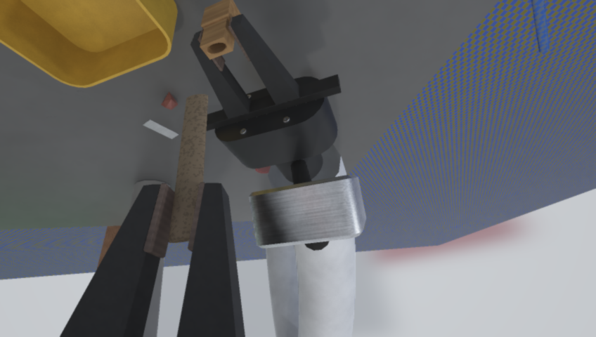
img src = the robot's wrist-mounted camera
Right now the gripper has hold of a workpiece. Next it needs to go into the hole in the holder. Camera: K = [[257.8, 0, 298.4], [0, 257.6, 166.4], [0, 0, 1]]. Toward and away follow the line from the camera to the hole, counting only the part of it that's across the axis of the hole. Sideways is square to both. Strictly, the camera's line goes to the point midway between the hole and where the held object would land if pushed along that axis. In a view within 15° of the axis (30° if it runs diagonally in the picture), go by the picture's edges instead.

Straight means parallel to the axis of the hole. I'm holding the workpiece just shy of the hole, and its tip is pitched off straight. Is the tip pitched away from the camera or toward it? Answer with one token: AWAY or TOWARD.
AWAY
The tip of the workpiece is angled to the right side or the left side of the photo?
It is angled to the left side.
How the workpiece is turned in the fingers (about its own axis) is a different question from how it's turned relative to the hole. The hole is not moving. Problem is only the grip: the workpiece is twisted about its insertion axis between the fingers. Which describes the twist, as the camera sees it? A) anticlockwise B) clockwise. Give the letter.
A
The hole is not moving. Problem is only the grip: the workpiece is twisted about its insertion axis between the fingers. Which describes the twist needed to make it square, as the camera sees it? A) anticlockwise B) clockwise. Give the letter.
B
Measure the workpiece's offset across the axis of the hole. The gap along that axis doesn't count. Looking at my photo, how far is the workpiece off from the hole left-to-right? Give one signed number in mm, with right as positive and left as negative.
-4 mm
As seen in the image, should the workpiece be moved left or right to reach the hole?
Right
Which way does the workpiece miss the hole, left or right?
left
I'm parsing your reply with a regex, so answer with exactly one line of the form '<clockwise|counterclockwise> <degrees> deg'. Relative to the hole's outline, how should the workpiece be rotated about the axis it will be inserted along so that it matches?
counterclockwise 15.0 deg
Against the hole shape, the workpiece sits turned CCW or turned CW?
CW
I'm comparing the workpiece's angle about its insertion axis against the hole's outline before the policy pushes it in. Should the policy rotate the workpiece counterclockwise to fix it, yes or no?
Yes.
